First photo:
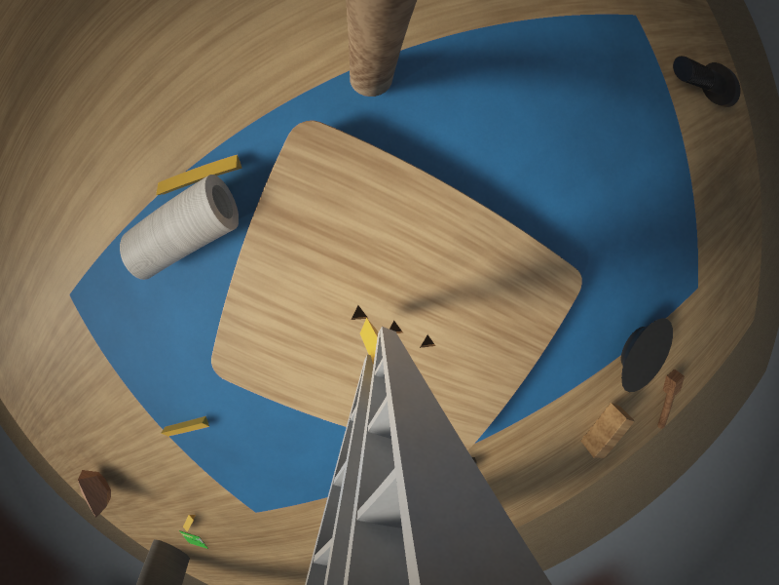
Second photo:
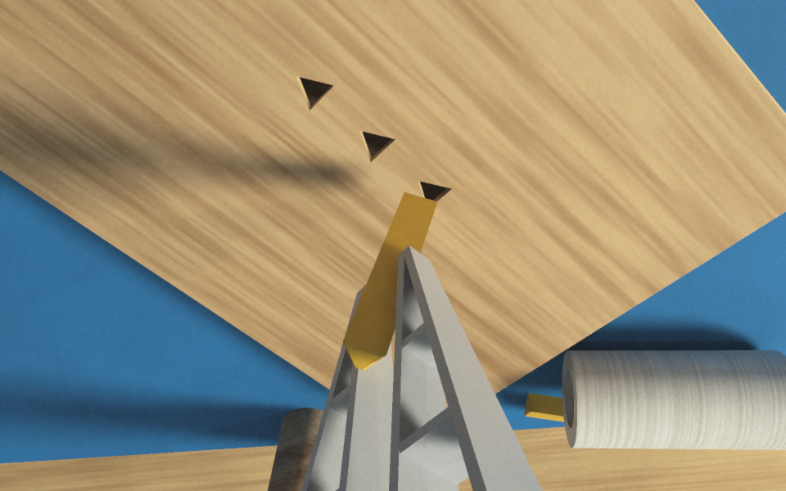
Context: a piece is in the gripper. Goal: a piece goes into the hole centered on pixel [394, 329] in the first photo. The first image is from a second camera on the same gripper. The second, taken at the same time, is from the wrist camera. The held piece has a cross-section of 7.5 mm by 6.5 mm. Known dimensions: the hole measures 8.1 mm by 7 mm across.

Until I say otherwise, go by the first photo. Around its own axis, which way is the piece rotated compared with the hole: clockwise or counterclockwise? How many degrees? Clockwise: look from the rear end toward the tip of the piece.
counterclockwise, 2°
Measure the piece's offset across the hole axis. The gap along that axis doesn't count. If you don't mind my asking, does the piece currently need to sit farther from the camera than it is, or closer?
farther
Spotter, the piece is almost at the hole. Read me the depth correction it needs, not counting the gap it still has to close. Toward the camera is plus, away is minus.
-7.6 mm
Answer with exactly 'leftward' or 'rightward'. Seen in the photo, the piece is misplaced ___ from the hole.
leftward
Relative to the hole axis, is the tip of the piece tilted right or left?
left
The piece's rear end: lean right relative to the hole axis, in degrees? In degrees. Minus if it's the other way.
9
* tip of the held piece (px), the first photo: (367, 326)
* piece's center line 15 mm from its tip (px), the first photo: (375, 341)
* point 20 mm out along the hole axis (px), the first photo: (400, 350)
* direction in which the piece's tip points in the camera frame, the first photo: [-0.25, -0.26, 0.93]
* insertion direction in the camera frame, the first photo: [-0.09, -0.32, 0.94]
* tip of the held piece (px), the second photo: (419, 203)
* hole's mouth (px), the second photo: (375, 144)
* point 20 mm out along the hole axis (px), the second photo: (367, 191)
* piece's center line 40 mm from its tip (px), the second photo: (373, 327)
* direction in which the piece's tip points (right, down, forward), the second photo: [0.23, -0.58, 0.78]
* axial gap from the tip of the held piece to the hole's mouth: 9.2 mm
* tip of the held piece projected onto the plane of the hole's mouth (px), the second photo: (420, 182)
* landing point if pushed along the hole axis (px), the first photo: (367, 318)
